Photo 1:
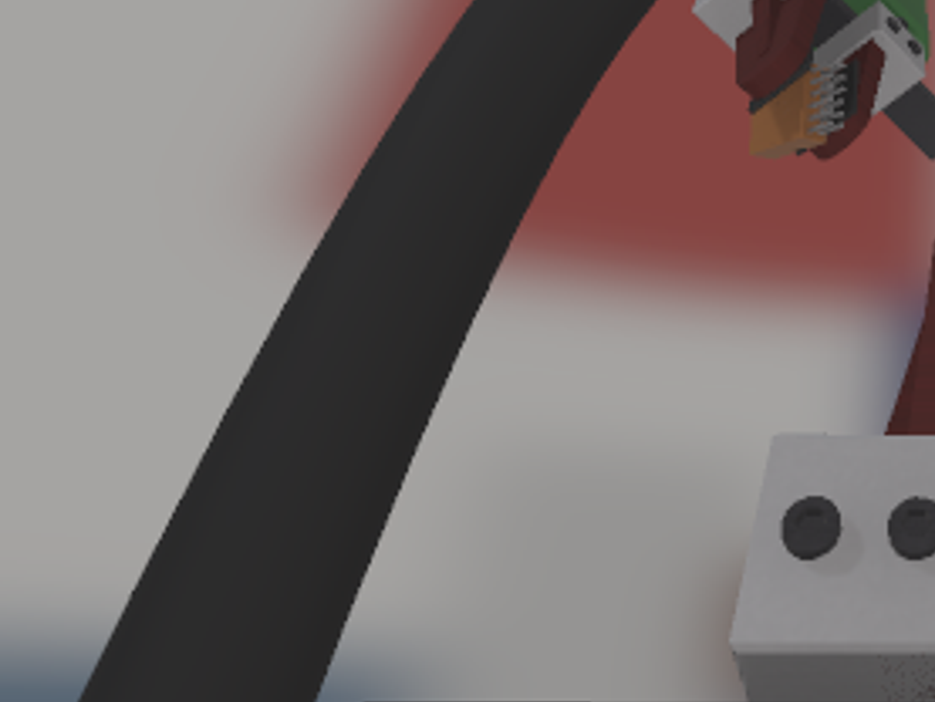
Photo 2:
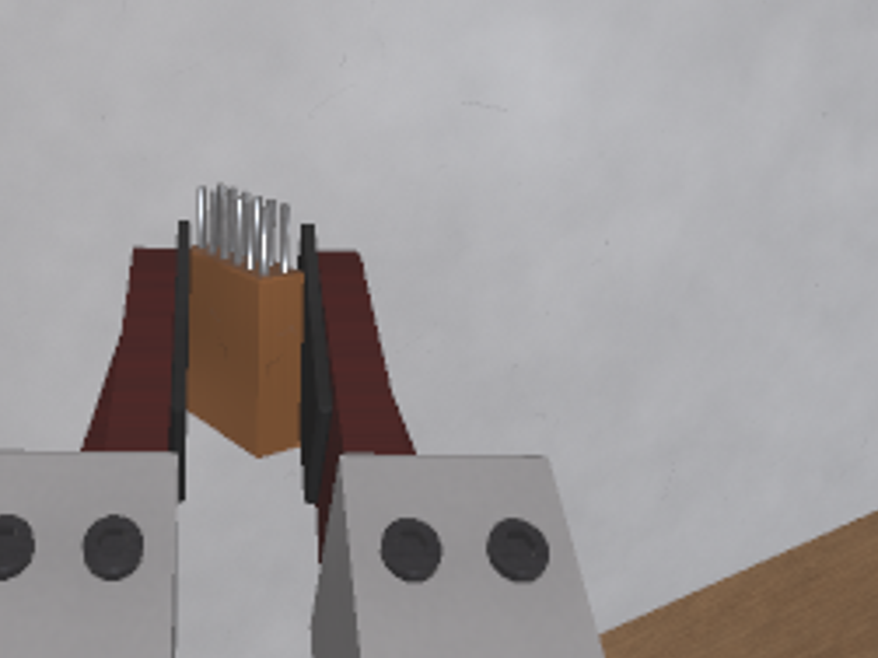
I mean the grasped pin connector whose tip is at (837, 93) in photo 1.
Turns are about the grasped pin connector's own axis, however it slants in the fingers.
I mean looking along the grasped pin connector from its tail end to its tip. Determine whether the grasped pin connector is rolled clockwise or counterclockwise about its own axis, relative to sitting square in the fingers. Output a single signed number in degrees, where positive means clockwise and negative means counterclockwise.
+31
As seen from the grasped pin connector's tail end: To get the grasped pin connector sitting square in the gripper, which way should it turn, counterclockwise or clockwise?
Counterclockwise
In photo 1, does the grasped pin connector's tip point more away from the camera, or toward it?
Toward
